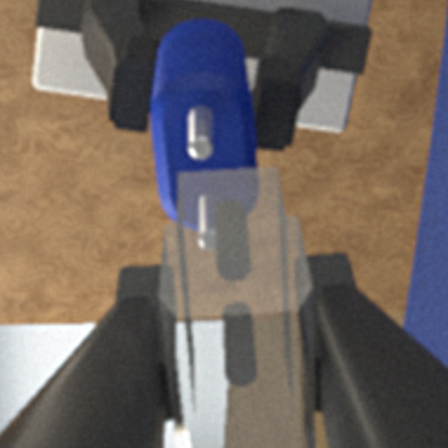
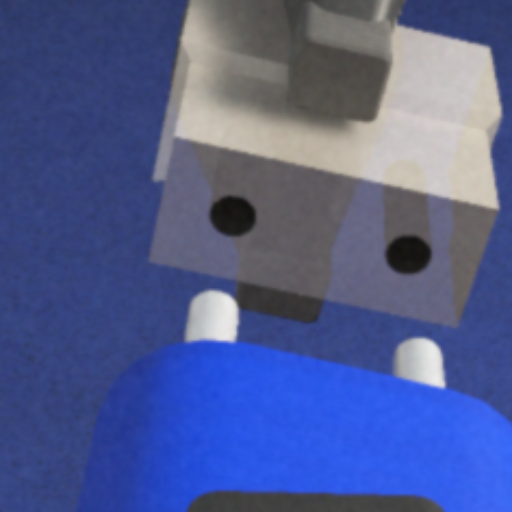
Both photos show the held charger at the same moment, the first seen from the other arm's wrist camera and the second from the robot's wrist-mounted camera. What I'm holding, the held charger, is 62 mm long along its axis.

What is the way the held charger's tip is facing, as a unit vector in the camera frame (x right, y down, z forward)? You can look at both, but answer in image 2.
[0.01, -0.57, 0.82]
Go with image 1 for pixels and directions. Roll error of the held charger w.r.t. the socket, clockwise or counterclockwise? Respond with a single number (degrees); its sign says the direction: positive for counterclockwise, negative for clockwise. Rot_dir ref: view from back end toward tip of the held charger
-1
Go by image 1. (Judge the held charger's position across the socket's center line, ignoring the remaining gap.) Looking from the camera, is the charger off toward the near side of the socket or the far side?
Near side
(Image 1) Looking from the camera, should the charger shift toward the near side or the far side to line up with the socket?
Far side
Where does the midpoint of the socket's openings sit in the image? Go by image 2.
(321, 235)
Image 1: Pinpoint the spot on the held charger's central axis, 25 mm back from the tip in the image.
(205, 144)
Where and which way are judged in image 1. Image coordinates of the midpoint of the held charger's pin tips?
(206, 196)
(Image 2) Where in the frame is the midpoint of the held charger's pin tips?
(316, 331)
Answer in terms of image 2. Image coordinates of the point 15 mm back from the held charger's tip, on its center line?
(313, 433)
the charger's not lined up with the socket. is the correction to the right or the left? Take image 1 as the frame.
to the right
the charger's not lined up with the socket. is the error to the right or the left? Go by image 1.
to the left
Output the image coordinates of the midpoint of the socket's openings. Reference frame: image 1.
(233, 265)
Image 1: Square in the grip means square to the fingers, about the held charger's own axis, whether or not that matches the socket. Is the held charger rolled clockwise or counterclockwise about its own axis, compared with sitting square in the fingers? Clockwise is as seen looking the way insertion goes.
clockwise
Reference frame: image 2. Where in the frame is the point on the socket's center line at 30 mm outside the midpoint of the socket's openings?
(315, 405)
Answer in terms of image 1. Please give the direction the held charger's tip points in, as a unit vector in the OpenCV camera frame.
[0.03, 0.27, -0.96]
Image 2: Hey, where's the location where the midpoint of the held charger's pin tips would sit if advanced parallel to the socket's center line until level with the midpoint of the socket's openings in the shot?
(321, 199)
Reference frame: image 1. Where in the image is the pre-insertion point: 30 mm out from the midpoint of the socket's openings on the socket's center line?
(228, 187)
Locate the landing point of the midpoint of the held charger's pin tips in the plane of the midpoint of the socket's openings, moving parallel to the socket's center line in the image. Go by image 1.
(207, 261)
